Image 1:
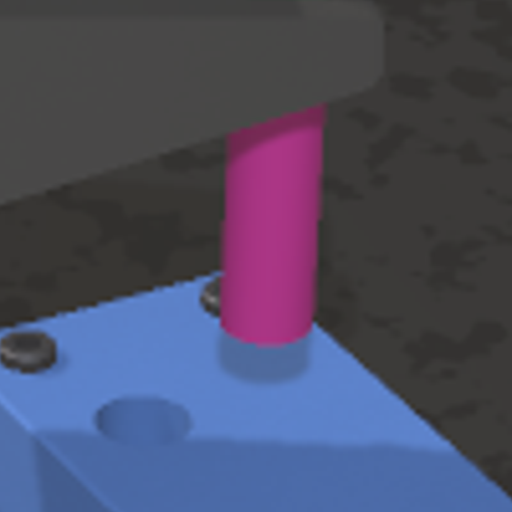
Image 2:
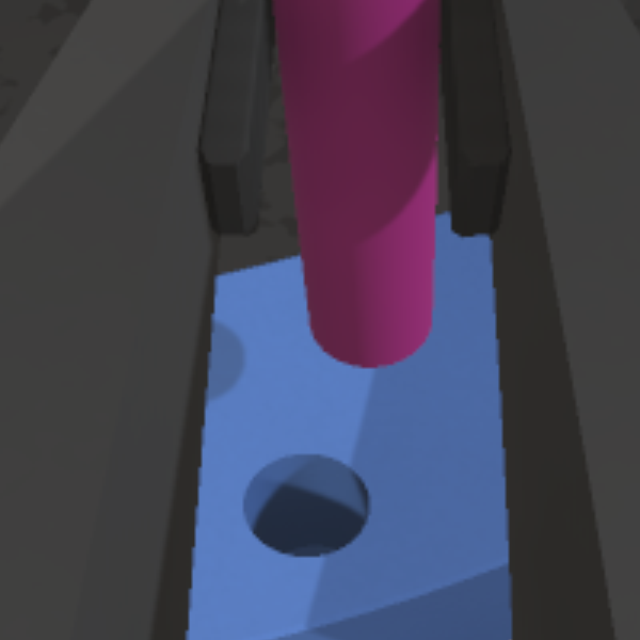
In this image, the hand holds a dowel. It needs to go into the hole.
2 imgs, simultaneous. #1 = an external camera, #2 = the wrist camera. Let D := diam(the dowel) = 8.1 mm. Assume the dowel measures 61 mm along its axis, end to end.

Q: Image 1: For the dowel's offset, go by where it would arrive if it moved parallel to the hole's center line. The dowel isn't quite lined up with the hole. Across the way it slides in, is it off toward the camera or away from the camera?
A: toward

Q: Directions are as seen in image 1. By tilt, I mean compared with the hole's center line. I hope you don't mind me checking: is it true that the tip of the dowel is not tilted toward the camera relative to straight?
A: No

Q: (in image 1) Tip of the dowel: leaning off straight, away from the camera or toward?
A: Toward

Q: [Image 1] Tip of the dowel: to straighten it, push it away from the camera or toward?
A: Away

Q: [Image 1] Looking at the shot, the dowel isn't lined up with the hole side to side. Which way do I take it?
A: Left

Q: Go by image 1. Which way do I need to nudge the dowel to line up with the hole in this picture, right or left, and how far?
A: Left, 10 mm

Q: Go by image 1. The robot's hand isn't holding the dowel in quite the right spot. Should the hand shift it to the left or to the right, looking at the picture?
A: It should shift it to the left.
